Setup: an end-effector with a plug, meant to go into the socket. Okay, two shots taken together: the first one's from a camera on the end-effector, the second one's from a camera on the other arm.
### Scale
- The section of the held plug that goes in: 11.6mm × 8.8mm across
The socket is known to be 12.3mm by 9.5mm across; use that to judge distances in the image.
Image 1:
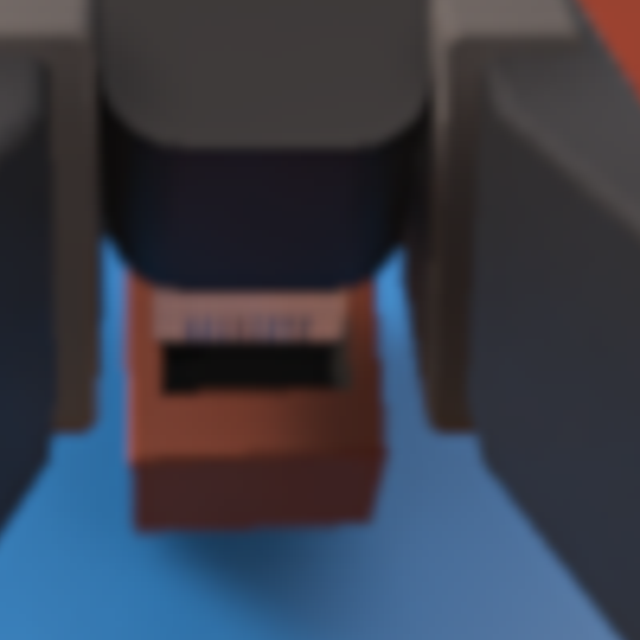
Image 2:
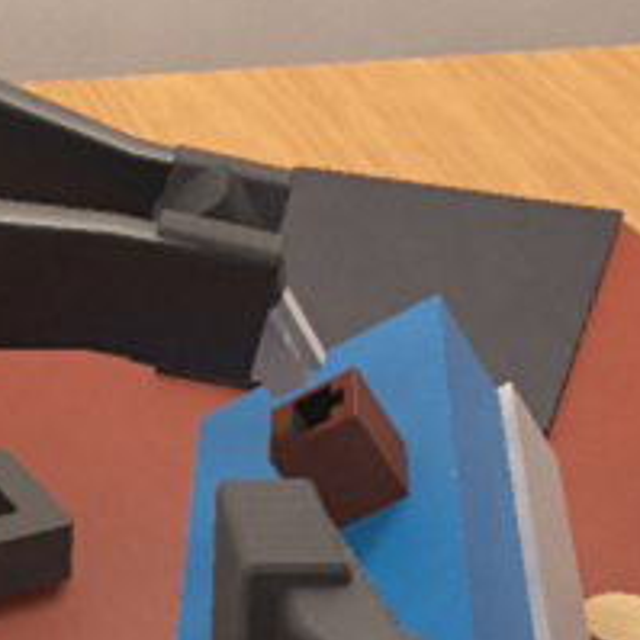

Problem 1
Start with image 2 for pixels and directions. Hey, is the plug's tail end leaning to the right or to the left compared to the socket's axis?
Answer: right

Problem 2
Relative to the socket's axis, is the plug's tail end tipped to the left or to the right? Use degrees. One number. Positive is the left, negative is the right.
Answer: -2.9

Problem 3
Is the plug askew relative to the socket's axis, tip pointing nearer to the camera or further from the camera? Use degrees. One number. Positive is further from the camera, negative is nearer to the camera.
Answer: 1.4
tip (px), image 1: (246, 292)
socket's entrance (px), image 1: (253, 338)
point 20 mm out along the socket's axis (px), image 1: (262, 227)
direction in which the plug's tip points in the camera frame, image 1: [-0.01, 0.47, 0.88]
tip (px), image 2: (293, 374)
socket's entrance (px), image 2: (311, 411)
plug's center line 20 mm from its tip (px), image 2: (234, 273)
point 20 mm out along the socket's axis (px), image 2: (247, 314)
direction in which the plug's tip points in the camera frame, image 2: [0.52, 0.74, 0.43]
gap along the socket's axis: 6.9 mm
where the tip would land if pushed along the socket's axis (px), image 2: (315, 407)
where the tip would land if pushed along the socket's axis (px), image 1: (243, 328)
